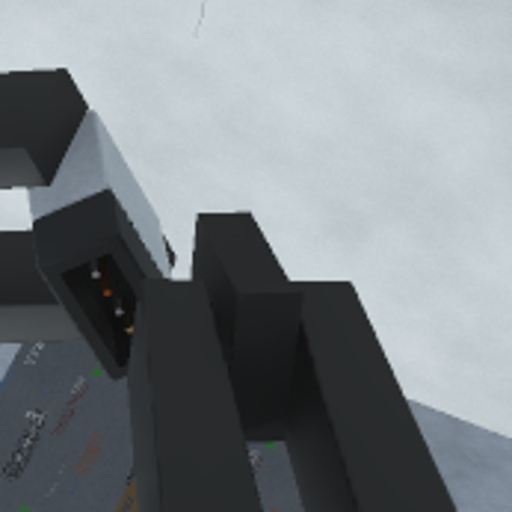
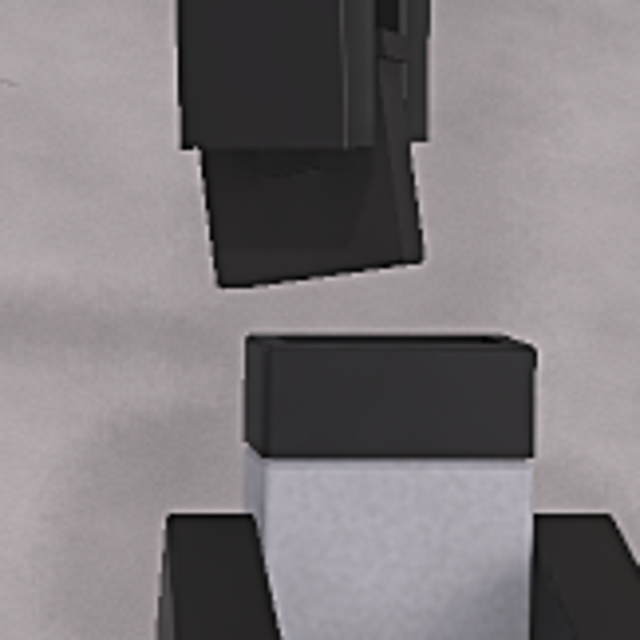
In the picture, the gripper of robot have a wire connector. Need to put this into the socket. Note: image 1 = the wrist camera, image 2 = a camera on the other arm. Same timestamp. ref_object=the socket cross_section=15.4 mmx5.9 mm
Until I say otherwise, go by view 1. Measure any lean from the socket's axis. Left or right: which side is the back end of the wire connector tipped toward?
Right
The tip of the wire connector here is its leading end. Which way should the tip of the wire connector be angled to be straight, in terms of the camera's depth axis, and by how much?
Toward the camera, 9°
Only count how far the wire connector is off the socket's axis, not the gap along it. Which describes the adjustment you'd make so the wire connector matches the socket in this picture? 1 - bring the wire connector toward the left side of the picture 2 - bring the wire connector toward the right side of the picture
1
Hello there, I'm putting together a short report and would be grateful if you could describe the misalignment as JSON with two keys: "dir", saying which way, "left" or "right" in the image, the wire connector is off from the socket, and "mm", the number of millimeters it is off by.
{"dir": "right", "mm": 11.0}
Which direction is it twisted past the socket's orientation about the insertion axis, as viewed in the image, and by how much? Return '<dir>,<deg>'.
clockwise,30
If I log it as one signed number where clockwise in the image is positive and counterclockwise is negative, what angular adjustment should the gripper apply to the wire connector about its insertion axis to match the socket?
-30°
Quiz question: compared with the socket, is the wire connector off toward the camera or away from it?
Toward it
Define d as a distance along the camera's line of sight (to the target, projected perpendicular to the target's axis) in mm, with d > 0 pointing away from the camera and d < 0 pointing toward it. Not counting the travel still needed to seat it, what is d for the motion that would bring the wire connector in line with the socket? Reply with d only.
5.3
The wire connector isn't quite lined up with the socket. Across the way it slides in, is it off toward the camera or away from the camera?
toward
